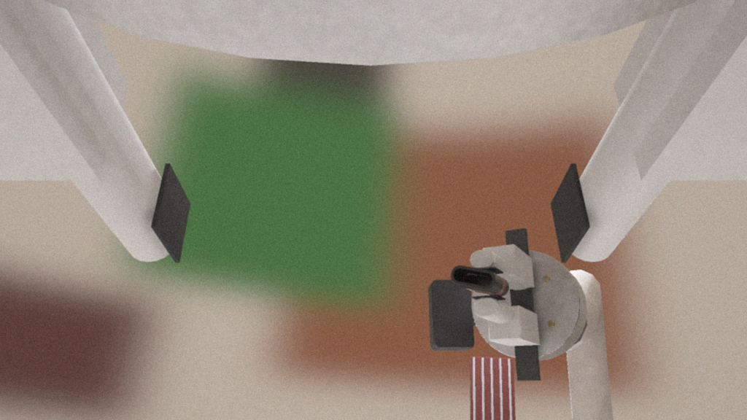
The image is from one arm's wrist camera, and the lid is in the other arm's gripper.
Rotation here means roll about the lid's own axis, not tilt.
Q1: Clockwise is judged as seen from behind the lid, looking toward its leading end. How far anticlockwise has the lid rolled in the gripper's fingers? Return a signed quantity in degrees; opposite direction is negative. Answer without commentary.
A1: 16
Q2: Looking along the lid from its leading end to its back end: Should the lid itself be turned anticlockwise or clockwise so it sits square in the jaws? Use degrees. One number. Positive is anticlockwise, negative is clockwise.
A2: 16
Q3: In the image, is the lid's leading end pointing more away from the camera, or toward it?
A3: Toward
